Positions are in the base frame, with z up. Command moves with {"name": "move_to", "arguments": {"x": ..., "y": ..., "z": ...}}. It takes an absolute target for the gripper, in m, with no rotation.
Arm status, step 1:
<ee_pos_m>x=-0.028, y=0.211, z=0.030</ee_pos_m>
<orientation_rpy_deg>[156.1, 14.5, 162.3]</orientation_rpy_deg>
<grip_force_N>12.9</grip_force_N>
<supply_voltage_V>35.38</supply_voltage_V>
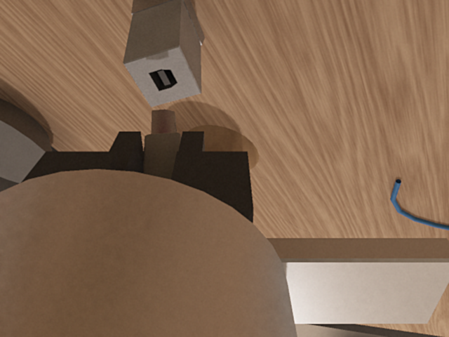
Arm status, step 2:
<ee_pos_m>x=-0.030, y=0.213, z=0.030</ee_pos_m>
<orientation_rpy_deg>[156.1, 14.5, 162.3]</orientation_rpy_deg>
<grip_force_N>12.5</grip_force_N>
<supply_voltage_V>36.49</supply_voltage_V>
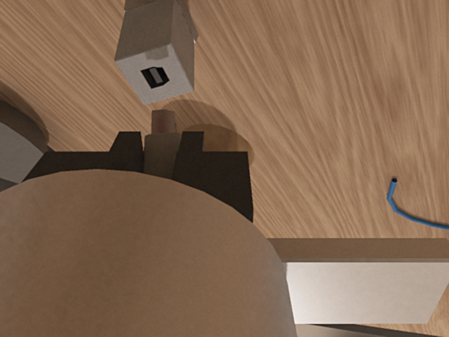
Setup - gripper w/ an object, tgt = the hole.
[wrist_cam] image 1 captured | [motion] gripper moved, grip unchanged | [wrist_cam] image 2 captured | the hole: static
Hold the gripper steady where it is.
{"name": "move_to", "arguments": {"x": -0.030, "y": 0.213, "z": 0.030}}
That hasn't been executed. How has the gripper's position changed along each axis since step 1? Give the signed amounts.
x=-0.002, y=0.002, z=0.000
